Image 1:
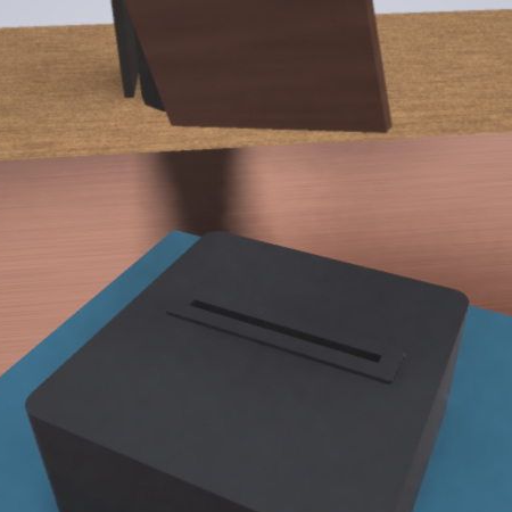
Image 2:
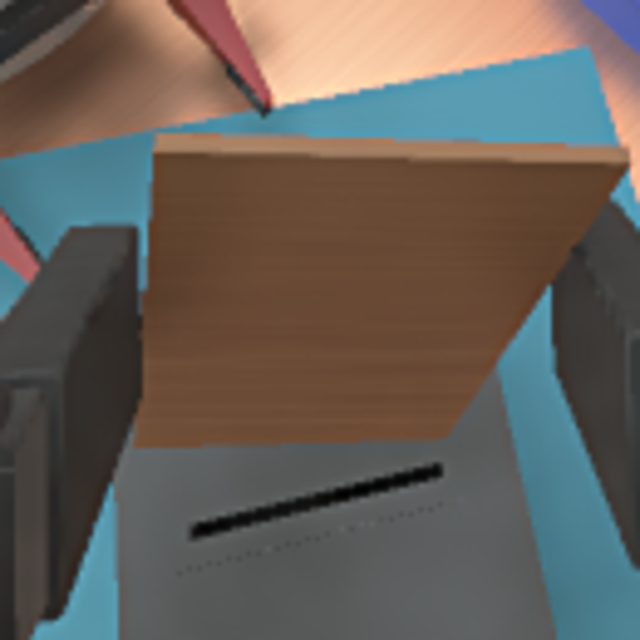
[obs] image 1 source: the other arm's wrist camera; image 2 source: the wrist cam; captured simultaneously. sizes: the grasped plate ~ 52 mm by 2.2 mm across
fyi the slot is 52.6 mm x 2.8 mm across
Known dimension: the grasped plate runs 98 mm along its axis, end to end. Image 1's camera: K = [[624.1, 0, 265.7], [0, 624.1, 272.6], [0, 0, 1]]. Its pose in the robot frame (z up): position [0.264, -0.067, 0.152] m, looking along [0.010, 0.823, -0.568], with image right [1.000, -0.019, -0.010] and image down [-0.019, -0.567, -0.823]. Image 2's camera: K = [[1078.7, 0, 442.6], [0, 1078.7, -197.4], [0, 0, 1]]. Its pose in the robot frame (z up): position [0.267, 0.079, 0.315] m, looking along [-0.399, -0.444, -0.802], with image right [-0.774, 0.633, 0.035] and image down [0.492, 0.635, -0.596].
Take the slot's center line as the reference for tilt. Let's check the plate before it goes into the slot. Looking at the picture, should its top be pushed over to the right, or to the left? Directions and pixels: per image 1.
Right

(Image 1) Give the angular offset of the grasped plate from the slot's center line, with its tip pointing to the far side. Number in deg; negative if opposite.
2

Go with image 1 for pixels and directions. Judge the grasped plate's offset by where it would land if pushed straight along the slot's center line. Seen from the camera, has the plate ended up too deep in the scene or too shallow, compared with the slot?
Too shallow

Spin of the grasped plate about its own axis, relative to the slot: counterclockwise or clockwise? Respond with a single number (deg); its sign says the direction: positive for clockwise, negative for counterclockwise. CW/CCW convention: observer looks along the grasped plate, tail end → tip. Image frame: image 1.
8
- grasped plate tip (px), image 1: [269, 127]
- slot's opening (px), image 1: [280, 329]
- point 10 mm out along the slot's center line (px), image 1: [280, 297]
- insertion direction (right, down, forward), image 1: [0.01, 0.82, 0.57]
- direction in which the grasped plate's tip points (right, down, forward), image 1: [0.26, 0.78, 0.57]
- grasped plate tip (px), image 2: [294, 436]
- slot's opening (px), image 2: [318, 500]
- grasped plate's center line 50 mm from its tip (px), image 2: [338, 320]
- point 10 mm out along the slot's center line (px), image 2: [315, 496]
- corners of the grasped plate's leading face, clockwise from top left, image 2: [135, 433], [444, 425], [445, 439], [133, 449]
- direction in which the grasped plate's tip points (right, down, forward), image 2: [-0.21, 0.71, 0.67]
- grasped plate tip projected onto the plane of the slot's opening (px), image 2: [314, 469]
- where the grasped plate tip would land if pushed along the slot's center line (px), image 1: [270, 342]

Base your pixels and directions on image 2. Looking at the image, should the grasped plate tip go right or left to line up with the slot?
right

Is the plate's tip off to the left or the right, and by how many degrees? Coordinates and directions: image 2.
The left, 10°

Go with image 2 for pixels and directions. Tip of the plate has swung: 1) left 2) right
1
